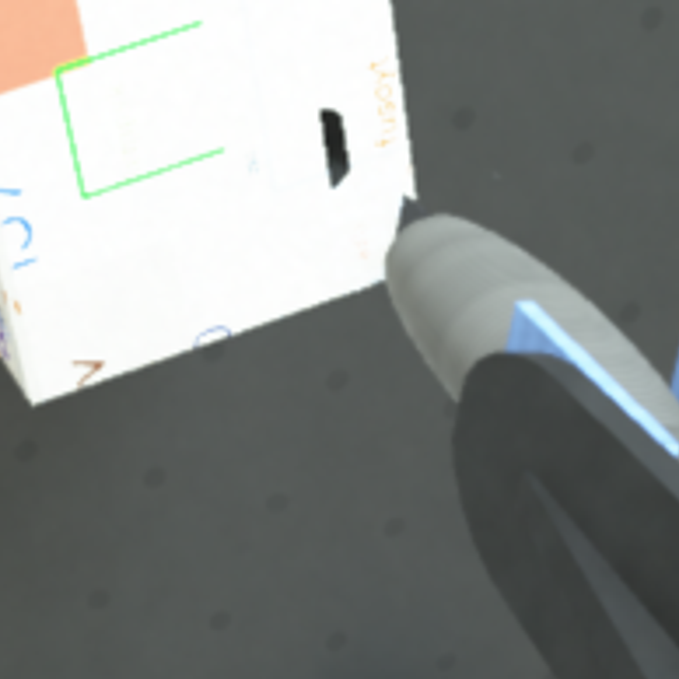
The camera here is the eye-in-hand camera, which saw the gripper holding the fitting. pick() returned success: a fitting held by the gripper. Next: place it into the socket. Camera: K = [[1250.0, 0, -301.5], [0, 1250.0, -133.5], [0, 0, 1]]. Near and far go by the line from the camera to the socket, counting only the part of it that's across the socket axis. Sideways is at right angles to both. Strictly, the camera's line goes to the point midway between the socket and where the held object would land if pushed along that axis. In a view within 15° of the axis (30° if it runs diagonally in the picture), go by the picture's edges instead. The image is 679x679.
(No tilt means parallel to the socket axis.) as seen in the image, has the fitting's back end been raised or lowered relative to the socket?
it's been lowered.
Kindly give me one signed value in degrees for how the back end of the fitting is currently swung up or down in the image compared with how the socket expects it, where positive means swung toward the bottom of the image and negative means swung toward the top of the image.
+7°
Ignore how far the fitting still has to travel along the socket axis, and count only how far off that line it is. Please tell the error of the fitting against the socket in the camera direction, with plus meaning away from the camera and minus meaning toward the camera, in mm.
+11.4 mm
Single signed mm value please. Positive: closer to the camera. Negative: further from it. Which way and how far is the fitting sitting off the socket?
-11.4
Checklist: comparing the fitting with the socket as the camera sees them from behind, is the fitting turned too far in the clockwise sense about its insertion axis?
Yes
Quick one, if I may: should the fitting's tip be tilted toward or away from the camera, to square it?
Toward
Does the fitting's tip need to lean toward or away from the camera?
It needs to lean toward the camera.
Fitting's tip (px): (403, 228)
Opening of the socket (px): (335, 146)
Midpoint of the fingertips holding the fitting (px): (584, 408)
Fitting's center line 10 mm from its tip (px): (465, 293)
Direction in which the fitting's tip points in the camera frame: [0.01, -0.28, 0.96]
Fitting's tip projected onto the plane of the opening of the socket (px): (400, 225)
